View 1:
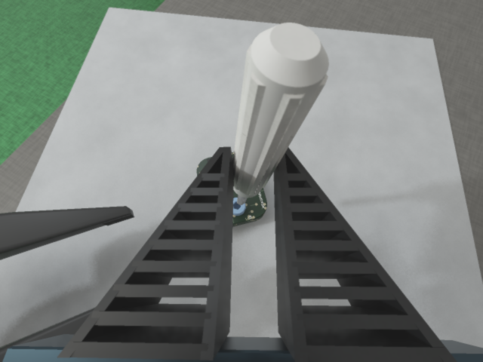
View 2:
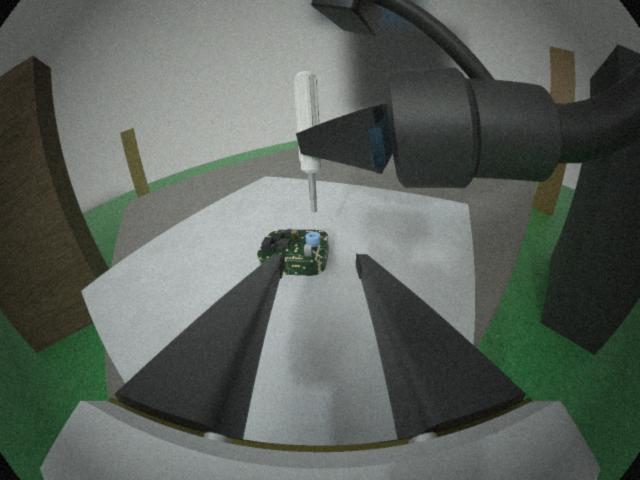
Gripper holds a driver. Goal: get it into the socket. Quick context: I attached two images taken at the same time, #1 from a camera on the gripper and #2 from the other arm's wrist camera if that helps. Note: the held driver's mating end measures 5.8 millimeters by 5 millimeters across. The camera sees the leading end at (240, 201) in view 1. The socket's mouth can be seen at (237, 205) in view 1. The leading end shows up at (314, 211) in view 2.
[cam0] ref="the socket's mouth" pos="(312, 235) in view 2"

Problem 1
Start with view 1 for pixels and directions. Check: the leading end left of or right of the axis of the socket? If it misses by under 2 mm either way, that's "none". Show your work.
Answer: Leading end at (240, 201), socket at (237, 205)
Gap along the axis ≈ 21.1 mm
Pushed straight in, it lands at (241, 207)
Its miss has a component of 4.4 px right
Scale that way ≈ 1.35 px/mm
Offset = 4.4 / 1.35 = 3.3 mm
Answer: Right
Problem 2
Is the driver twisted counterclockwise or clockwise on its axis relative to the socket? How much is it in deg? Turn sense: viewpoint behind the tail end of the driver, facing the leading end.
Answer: Can't tell exactly from this view: somewhere between 20° clockwise and 11° counterclockwise. A closer look or another angle would help.
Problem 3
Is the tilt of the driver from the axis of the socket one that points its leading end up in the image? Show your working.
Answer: Leading end at (240, 201)
50 mm back along its center line: (251, 171)
If it were straight, that would be at (238, 175)
The difference has a component of 3.8 px up in the image
At about 2.16 px/mm, that's 3.8 / 2.16 = 1.8 mm
Its tail end leans asin(1.8 / 50) = 2° that way, so its leading end points down in the image
Answer: No
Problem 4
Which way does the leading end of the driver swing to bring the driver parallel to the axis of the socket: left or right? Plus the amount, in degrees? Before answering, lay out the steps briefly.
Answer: Leading end at (240, 201)
50 mm back along its center line: (251, 171)
If it were straight, that would be at (238, 175)
The difference has a component of 12.4 px right
At about 2.3 px/mm, that's 12.4 / 2.3 = 5.4 mm
Its tail end leans asin(5.4 / 50) = 6° that way, so its leading end points left
Answer: Right, 6°
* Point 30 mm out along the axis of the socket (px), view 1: (235, 195)
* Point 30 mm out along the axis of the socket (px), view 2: (309, 202)
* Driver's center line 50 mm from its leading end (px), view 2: (309, 149)
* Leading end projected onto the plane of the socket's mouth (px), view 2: (316, 233)
